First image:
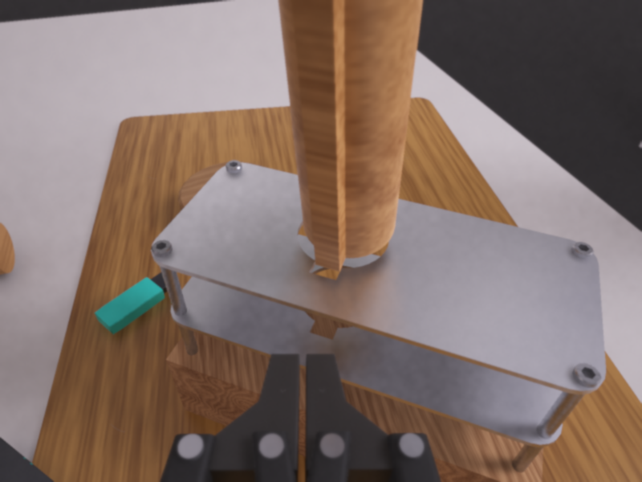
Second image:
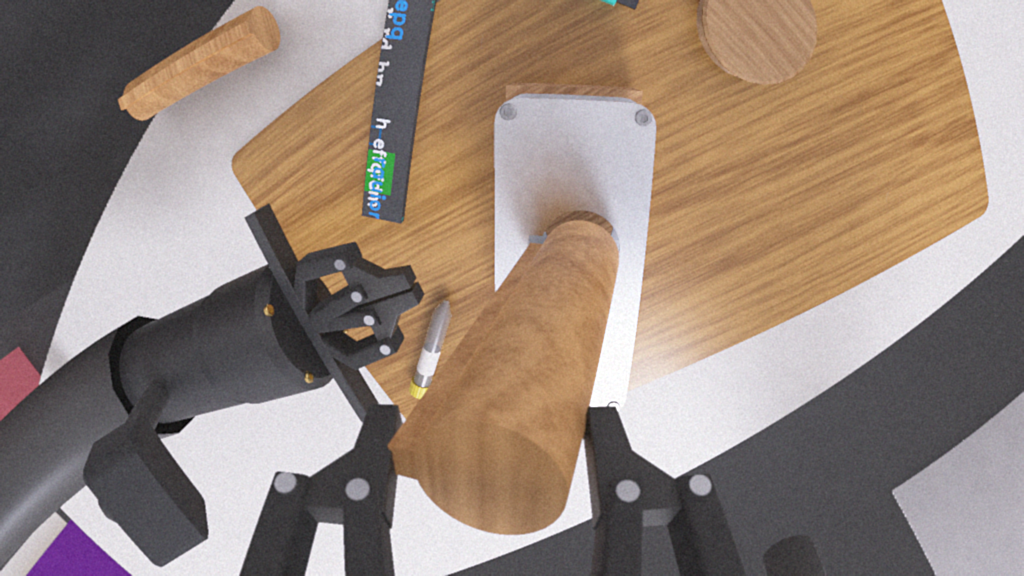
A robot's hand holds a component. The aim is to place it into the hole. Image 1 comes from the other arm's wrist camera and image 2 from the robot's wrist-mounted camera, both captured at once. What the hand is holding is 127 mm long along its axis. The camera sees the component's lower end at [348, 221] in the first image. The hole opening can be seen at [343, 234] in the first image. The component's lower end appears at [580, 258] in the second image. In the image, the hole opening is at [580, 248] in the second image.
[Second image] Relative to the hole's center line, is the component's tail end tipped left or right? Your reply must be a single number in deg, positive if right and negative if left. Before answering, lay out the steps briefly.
Tip at [580, 258]
50 mm back along its center line: [558, 312]
If it were straight, that would be at [583, 315]
The difference has a component of 24.1 px left
At about 3.12 px/mm, that's 24.1 / 3.12 = 7.7 mm
Its tail end leans asin(7.7 / 50) = 9° that way, so its tip points right
=> -9

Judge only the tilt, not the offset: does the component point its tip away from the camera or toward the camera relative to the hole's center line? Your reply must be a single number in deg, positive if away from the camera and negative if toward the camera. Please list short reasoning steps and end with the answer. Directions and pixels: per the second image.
Tip at [580, 258]
50 mm back along its center line: [558, 312]
If it were straight, that would be at [583, 315]
The difference has a component of 2.9 px toward the camera
At about 2.78 px/mm, that's 2.9 / 2.78 = 1.0 mm
Its tail end leans asin(1.0 / 50) = 1° that way, so its tip points away from the camera
=> 1

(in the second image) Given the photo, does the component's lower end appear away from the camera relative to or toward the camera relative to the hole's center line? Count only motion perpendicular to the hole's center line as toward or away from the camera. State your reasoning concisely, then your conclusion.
The second image: tip at [580, 258], hole at [580, 248]
The first image: tip at [348, 221], hole at [343, 234]
Let g be the gap along the axis, d the offset away from the second image's camera, and s the offset to the right in the second image
s ≈ -0.2 mm
In the second image it looks 4.0 mm out along the axis: 0.35 g + 0.94 d = 4.0
In the first image it looks 4.7 mm out along the axis: 0.73 g - 0.12 d + 0.67 s = 4.7
Solving: g = 6.9 mm, d = 1.7 mm
=> away
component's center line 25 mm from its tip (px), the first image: [349, 169]
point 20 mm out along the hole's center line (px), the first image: [346, 190]
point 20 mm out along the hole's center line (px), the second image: [581, 266]
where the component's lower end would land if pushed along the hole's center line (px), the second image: [580, 252]
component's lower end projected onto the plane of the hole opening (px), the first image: [347, 235]
